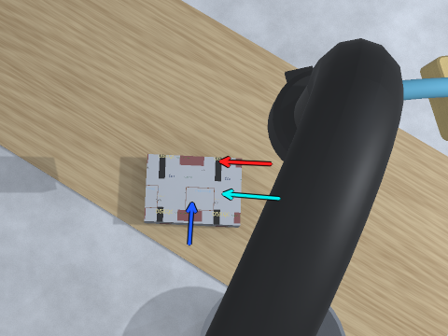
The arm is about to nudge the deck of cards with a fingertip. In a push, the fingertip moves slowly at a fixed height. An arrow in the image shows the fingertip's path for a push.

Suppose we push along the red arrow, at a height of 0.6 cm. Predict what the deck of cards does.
It slides, and turns counterclockwise by about 15° (seen from above).
